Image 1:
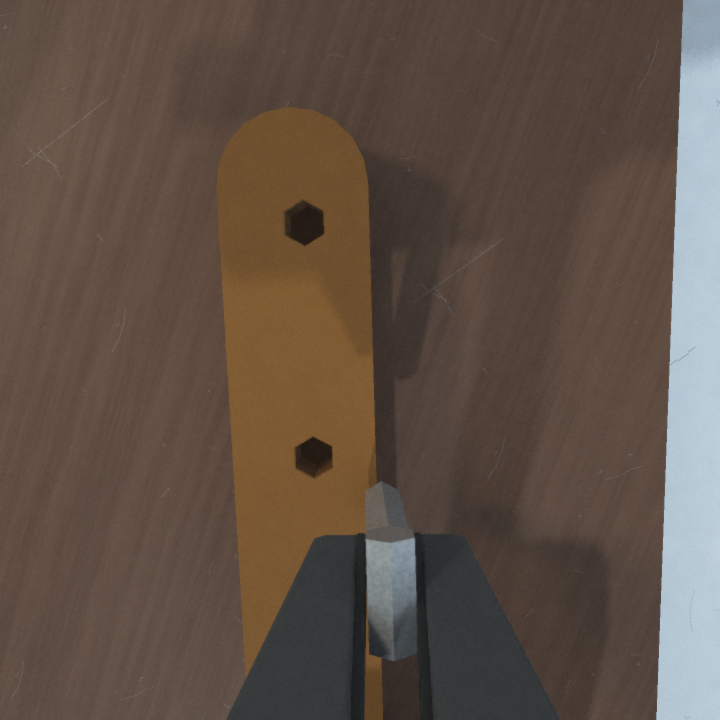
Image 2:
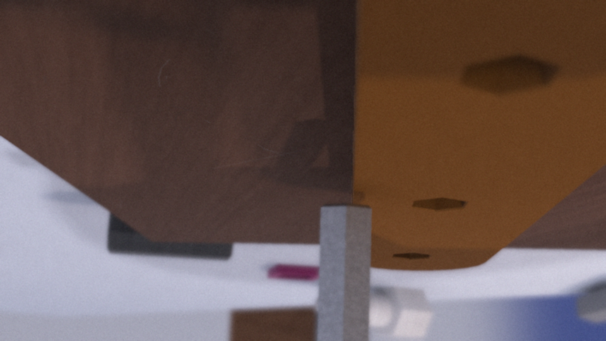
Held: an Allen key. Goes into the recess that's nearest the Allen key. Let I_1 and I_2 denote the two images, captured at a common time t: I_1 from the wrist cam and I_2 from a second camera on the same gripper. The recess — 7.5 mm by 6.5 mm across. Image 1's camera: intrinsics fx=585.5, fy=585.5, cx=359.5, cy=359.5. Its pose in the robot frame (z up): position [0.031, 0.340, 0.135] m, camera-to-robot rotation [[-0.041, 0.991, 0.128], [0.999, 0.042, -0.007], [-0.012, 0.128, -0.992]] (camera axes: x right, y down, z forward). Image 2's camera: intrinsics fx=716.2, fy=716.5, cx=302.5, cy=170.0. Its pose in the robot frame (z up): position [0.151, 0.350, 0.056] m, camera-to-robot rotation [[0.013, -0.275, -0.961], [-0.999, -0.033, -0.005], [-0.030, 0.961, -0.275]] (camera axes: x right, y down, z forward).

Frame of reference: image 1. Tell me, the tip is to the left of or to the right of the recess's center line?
right
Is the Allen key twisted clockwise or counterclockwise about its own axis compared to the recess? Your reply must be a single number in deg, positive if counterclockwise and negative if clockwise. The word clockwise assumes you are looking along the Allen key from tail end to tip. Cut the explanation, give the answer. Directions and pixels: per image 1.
0
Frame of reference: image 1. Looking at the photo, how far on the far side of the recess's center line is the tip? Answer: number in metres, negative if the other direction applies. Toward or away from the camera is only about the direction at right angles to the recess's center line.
0.0057
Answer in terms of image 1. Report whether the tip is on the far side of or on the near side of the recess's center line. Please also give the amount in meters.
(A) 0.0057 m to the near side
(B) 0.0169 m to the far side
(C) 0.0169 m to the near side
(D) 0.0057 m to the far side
D
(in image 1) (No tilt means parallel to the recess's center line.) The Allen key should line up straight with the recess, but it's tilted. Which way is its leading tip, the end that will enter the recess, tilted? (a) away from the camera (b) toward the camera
a
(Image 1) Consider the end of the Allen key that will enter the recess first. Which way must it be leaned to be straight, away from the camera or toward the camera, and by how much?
Toward the camera, 7°
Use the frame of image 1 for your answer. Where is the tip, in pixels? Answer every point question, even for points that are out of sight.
(381, 499)
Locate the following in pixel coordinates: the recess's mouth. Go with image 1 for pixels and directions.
(314, 457)
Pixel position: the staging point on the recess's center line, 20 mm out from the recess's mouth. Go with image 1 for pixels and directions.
(301, 498)
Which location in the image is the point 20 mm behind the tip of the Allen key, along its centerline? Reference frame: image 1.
(386, 535)
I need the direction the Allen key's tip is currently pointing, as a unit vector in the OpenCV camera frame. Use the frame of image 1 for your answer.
[0.00, -0.01, 1.00]
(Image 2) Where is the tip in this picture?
(346, 205)
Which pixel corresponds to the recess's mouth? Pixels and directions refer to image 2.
(438, 205)
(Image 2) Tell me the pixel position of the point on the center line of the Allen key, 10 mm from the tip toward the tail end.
(344, 291)
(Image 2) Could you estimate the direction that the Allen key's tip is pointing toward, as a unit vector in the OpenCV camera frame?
[0.04, -0.99, 0.16]
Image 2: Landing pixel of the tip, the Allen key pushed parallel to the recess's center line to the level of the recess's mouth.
(346, 189)
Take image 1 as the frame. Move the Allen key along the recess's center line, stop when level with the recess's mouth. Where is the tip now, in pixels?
(381, 495)
